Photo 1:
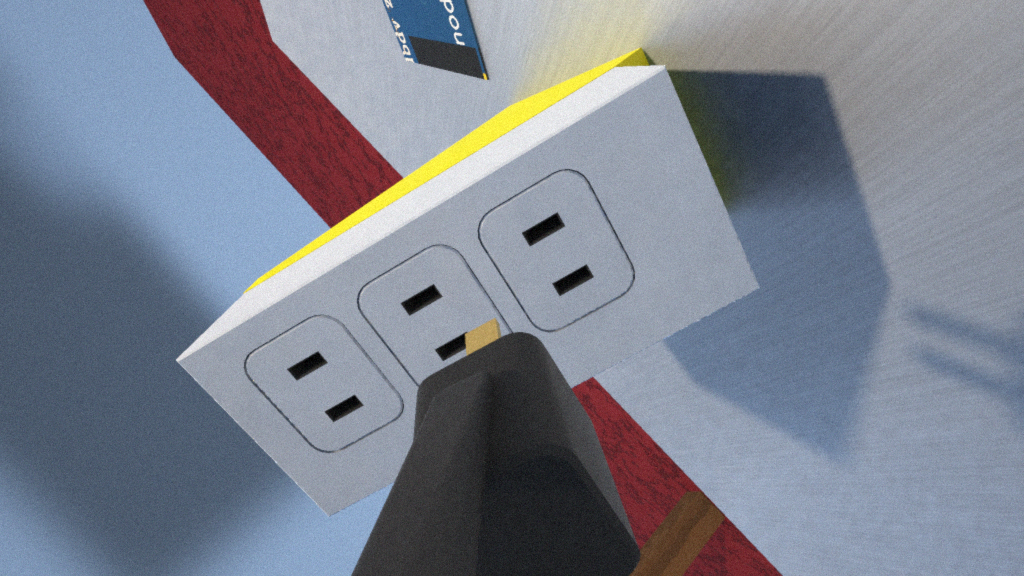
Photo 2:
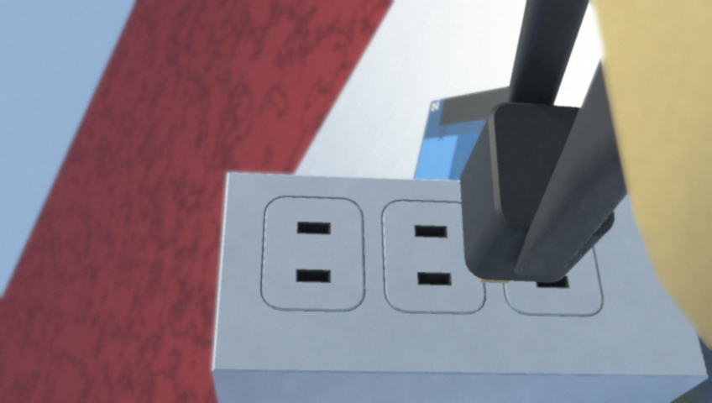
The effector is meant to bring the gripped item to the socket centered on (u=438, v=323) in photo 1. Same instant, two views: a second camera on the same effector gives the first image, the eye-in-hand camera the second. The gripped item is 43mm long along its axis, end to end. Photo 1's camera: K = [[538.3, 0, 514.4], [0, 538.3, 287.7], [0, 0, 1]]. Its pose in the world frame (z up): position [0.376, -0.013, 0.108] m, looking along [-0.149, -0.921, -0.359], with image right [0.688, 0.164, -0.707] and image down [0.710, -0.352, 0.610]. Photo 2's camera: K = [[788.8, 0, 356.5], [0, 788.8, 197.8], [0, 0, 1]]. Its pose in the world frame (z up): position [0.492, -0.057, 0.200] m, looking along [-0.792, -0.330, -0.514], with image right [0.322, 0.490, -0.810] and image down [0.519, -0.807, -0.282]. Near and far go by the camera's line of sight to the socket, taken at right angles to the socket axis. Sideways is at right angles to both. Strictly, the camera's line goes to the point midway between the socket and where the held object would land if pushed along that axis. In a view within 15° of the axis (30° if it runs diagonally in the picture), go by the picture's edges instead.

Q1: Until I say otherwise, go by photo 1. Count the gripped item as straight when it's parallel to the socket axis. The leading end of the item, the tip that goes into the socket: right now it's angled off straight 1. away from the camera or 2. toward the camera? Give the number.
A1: 2

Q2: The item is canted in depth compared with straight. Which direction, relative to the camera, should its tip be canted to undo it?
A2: Away from the camera

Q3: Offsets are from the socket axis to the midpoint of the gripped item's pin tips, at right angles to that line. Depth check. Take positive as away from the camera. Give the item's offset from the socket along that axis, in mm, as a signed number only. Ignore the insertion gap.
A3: -0.6

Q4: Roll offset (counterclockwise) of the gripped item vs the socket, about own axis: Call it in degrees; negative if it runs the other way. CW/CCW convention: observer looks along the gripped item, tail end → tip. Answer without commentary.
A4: -1

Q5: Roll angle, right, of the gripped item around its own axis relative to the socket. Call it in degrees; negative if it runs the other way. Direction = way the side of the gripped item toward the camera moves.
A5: 1

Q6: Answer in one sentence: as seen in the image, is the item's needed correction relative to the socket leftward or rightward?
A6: Its needed correction is leftward.

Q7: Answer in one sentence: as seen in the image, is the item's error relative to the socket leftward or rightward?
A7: Its error is rightward.

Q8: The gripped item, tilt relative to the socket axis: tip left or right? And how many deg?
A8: 2 degrees left
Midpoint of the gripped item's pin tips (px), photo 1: [499, 352]
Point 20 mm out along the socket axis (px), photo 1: [432, 373]
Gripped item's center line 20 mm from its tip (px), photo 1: [510, 422]
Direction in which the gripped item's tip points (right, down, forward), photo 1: [-0.11, -0.43, 0.90]
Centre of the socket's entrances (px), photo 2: [432, 254]
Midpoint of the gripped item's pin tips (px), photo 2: [491, 253]
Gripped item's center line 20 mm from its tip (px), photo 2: [515, 216]
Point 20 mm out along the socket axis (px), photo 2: [448, 214]
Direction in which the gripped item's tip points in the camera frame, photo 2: [-0.10, 0.43, 0.90]
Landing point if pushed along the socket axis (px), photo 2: [477, 278]
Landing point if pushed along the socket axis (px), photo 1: [496, 321]
